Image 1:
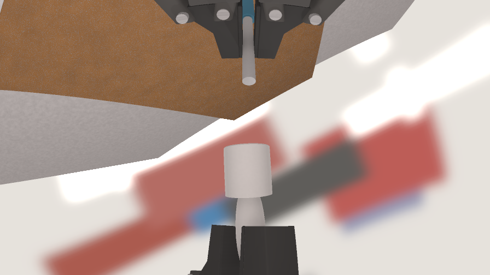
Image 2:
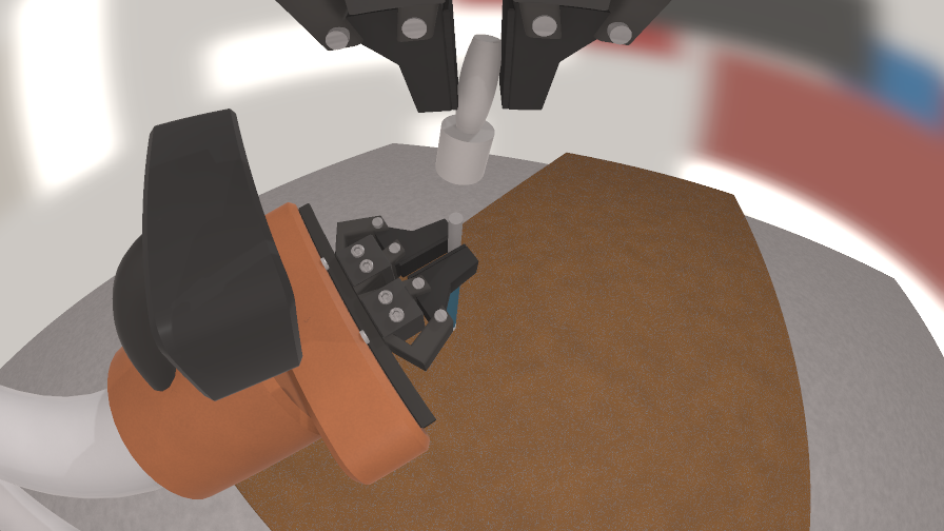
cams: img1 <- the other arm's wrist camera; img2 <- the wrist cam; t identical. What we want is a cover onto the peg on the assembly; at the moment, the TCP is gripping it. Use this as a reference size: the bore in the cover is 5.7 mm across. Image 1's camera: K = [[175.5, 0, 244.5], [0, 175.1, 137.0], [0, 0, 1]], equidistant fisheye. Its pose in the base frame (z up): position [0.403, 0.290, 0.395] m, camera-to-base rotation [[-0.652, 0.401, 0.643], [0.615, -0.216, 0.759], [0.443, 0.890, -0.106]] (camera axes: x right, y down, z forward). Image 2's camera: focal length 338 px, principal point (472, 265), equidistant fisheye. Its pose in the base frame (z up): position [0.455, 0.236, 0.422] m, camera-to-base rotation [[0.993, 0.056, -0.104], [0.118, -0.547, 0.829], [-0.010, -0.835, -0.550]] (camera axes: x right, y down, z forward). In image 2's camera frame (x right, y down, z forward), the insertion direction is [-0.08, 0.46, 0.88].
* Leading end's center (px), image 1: (246, 147)
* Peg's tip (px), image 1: (248, 81)
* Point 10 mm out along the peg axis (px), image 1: (249, 102)
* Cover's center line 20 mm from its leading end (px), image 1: (249, 209)
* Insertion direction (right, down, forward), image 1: [0.00, -0.93, 0.36]
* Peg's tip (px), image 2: (455, 218)
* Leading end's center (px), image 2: (459, 169)
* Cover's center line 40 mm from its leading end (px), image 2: (487, 41)
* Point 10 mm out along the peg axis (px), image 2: (457, 201)
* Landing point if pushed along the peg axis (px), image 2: (456, 221)
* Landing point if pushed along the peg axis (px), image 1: (246, 80)

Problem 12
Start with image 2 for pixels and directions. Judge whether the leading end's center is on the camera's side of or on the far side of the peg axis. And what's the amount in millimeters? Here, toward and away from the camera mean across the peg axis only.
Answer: Camera's side, 1 mm

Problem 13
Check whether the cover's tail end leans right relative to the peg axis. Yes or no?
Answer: Yes

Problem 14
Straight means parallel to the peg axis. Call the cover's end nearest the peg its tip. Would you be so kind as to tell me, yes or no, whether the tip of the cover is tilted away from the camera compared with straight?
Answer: No

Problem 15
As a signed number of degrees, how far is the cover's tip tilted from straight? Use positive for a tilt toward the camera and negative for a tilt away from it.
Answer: +8°
